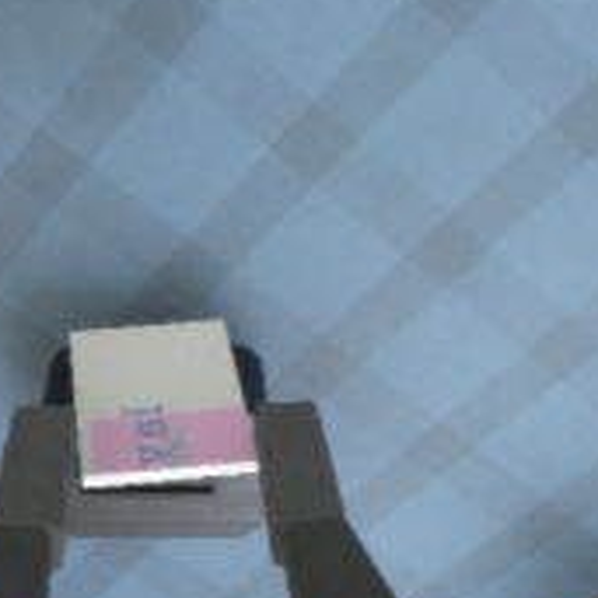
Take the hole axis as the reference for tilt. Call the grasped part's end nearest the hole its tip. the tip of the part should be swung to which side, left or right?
right
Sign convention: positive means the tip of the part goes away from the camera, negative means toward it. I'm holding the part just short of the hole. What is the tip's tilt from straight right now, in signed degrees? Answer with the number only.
-4
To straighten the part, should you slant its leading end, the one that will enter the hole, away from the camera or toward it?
away
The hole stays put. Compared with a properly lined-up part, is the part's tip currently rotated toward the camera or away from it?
The tip is rotated 4° toward the camera.
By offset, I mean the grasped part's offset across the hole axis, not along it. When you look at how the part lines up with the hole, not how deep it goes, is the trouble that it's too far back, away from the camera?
No
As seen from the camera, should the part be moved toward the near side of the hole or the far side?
far
